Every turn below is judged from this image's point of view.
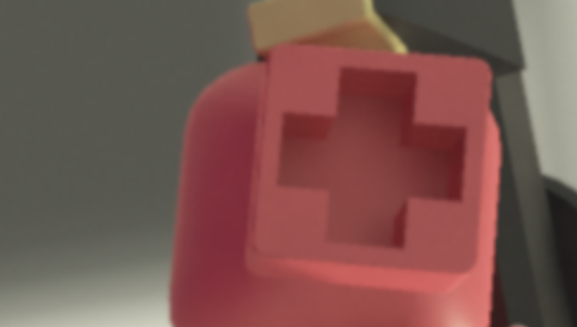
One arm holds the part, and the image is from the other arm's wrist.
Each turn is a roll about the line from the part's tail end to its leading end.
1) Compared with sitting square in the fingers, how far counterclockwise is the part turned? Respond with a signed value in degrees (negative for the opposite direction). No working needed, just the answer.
-14
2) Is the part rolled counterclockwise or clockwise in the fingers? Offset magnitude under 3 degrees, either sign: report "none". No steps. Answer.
Clockwise
